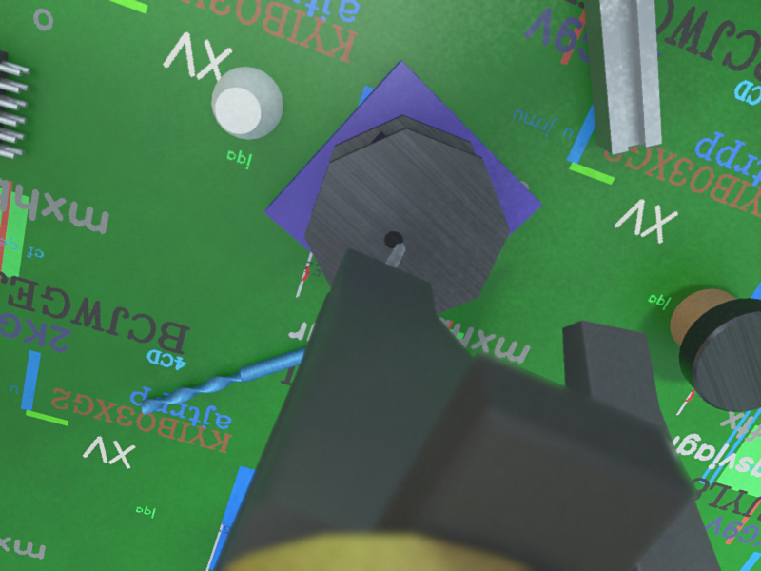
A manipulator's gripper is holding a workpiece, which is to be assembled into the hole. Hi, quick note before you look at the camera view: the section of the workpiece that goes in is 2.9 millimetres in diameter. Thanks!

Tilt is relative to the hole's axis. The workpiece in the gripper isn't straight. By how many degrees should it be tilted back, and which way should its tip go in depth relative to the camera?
4°, tip toward the camera
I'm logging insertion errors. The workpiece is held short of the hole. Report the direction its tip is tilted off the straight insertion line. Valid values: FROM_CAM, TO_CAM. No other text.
FROM_CAM
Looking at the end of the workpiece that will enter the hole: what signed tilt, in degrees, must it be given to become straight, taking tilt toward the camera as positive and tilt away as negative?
4°
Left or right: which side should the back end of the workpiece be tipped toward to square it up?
Right
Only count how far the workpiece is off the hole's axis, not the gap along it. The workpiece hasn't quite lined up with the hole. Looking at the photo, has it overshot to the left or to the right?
It has overshot to the right.
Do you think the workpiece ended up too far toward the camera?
Yes
